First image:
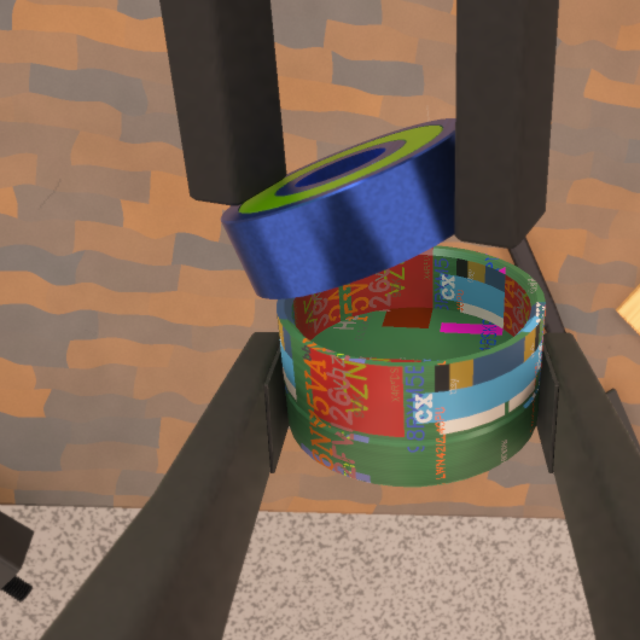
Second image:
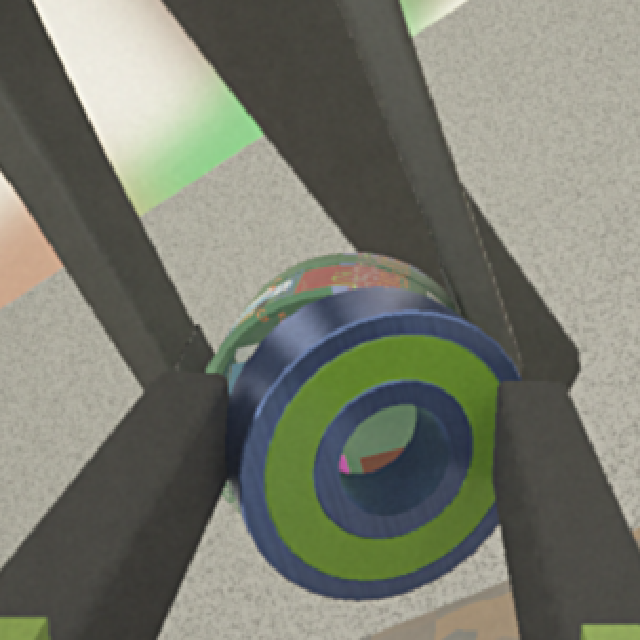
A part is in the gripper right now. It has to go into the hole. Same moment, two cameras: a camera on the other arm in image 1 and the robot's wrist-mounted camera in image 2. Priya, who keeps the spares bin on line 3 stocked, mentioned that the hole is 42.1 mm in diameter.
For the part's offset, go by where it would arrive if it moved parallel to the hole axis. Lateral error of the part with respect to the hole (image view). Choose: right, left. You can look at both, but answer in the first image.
Left
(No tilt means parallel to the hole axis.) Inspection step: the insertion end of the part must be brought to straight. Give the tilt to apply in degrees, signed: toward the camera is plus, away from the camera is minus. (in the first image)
-9°
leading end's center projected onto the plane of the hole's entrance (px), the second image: (370, 389)
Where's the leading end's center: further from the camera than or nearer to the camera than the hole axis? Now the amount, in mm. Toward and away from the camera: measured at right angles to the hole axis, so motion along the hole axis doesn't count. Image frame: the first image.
nearer, 3.9 mm
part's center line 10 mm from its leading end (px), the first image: (347, 183)
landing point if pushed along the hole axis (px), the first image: (373, 308)
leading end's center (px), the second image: (365, 423)
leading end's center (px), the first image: (370, 240)
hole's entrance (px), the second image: (343, 425)
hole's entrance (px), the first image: (411, 297)
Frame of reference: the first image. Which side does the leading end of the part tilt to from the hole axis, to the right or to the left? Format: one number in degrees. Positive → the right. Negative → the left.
+20
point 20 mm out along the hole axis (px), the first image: (409, 188)
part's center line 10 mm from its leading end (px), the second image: (389, 452)
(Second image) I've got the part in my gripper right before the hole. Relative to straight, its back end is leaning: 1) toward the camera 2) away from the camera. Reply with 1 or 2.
1
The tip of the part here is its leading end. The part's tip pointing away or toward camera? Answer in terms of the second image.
away
